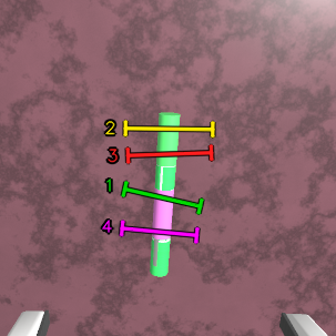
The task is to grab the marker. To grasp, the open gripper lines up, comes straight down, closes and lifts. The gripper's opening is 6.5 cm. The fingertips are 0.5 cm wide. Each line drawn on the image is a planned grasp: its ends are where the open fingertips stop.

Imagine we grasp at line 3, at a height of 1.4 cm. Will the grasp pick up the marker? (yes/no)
no
